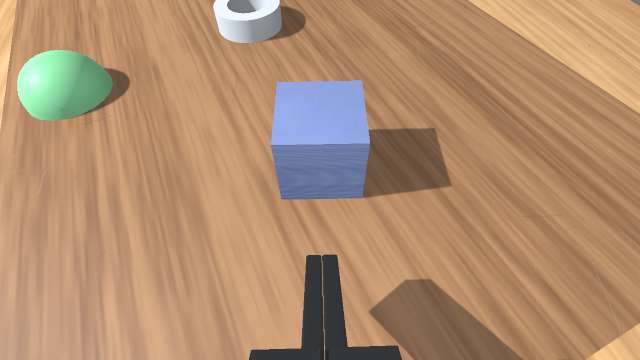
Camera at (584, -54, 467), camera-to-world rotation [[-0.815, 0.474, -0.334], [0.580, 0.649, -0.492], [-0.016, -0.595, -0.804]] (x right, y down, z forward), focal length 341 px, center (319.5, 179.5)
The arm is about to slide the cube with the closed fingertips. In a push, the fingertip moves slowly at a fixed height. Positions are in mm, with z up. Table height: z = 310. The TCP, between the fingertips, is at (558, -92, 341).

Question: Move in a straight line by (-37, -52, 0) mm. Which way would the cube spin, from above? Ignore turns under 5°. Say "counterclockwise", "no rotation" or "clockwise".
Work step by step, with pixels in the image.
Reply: The push goes from (322, 278) to (321, 152).
In the image, it goes mostly up.
The center of mass is at (320, 141). Projected to the push's height, it's at (320, 129).
The push's line passes through the center of mass.
Pushing up, through the center of mass, slides it with almost no turn.
Answer: no rotation

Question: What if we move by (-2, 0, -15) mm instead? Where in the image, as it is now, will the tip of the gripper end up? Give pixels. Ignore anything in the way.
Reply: (326, 289)

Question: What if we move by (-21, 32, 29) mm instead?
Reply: (445, 289)
